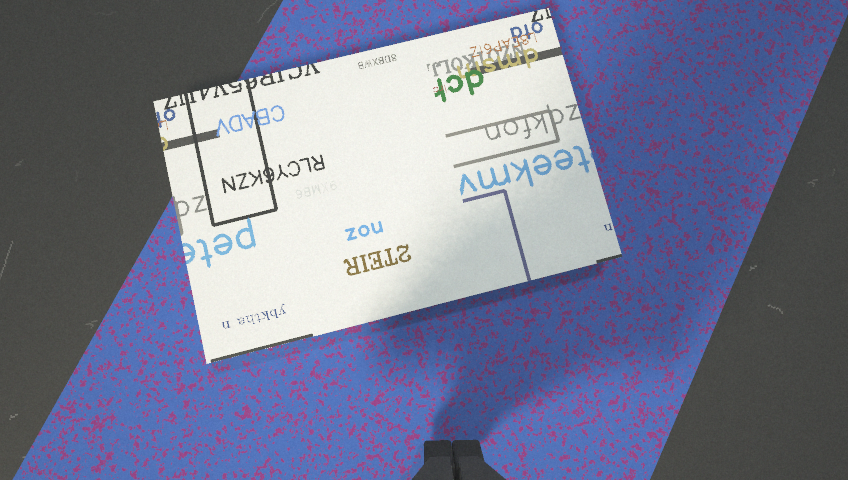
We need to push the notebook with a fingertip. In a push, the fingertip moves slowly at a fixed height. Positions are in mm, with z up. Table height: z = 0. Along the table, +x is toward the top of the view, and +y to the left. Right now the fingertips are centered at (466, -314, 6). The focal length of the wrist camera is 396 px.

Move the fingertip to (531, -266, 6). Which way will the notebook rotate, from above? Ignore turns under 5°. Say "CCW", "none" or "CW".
CW

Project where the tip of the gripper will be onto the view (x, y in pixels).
(318, 263)

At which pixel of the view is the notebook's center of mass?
(386, 182)
